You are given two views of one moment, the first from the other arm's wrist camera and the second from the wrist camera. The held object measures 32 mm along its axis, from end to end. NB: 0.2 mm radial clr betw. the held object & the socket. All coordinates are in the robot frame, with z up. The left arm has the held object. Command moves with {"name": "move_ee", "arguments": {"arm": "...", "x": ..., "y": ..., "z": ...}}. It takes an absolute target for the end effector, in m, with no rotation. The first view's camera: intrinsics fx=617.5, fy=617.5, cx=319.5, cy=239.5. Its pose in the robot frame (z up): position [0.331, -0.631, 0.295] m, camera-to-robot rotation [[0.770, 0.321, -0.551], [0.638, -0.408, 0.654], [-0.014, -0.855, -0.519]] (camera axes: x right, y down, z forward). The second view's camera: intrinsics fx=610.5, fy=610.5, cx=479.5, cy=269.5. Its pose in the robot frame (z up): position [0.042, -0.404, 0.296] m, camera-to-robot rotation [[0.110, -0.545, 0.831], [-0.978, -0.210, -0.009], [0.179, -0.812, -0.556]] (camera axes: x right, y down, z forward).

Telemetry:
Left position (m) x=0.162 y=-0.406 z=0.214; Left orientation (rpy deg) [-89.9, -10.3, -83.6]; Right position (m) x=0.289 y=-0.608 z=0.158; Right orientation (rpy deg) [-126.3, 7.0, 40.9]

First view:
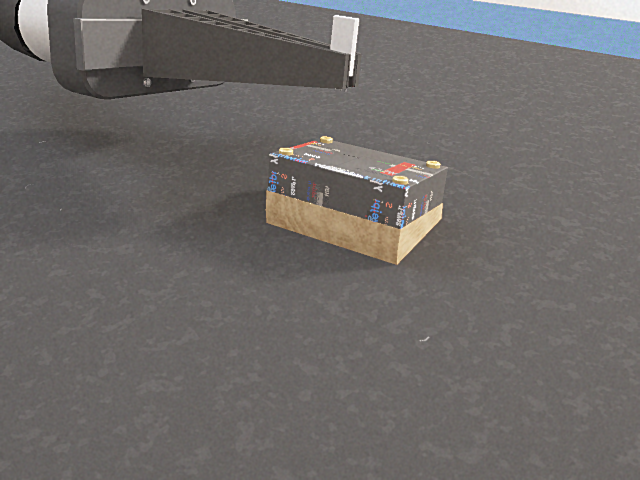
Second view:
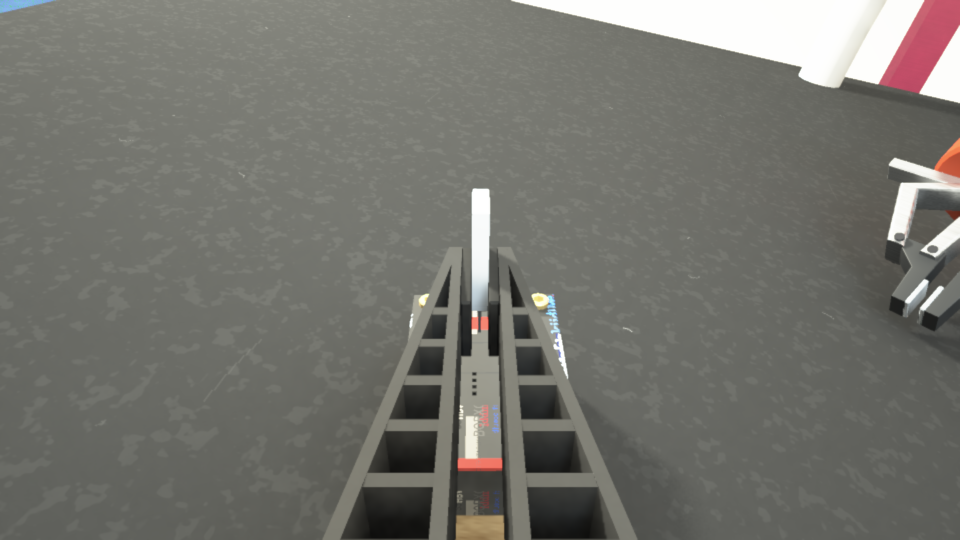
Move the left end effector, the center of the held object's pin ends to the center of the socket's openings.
{"name": "move_ee", "arguments": {"arm": "left", "x": 0.172, "y": -0.409, "z": 0.184}}
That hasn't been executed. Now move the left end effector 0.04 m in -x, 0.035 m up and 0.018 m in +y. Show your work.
Now at x=0.162 y=-0.406 z=0.214
Move by x=-0.040 y=0.018 z=0.035
x: 0.162 - 0.040 = 0.122
y: -0.406 + 0.018 = -0.388
z: 0.214 + 0.035 = 0.249
=> {"name": "move_ee", "arguments": {"arm": "left", "x": 0.122, "y": -0.388, "z": 0.249}}
